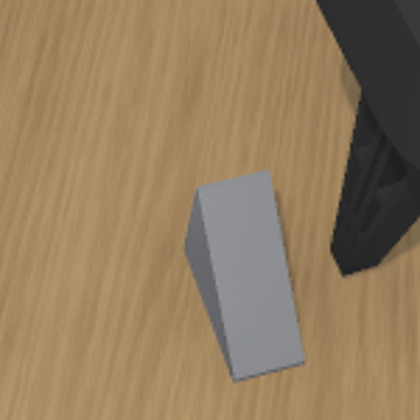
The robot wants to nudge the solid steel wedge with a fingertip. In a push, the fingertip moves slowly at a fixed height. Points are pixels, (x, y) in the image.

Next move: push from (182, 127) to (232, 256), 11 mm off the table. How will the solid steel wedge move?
It slides along with almost no turn.
